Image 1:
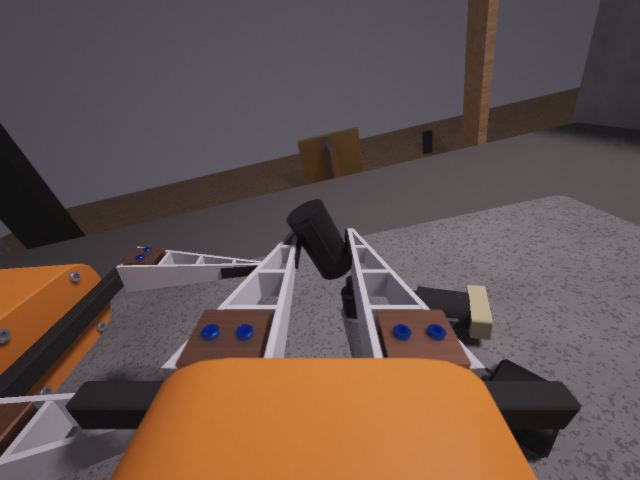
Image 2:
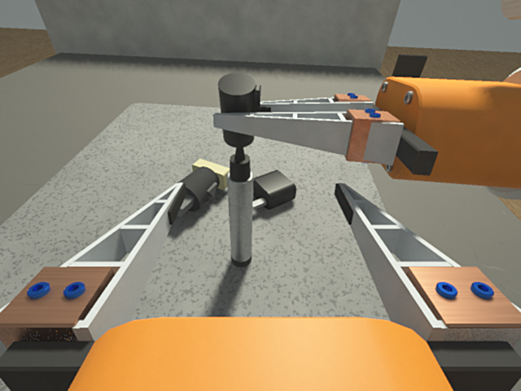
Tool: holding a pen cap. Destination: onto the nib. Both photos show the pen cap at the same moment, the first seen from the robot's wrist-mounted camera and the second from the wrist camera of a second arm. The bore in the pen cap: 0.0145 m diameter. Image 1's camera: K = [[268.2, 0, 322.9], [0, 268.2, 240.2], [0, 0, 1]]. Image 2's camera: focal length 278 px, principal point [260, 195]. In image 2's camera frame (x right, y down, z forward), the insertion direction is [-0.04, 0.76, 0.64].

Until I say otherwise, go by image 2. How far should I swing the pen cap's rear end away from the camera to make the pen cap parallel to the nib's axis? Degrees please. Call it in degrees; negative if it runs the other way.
15
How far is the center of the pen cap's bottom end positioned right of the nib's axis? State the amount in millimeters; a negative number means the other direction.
0
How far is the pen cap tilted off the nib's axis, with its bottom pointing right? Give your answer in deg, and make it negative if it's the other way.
1
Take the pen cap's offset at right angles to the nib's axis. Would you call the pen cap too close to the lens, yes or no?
Yes
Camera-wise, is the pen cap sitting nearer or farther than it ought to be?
nearer
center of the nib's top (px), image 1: [350, 278]
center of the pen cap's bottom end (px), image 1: [337, 266]
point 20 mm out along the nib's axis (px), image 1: [343, 243]
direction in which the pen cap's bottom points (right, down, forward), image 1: [0.45, 0.75, 0.48]
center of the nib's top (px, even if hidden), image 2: [239, 146]
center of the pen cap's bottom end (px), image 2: [238, 137]
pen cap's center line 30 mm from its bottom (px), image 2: [237, 87]
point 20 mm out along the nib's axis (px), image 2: [239, 112]
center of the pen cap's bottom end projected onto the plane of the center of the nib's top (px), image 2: [239, 150]
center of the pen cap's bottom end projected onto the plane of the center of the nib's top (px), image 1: [340, 280]
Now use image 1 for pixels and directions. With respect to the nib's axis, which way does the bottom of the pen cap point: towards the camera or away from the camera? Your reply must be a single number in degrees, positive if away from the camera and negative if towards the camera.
1
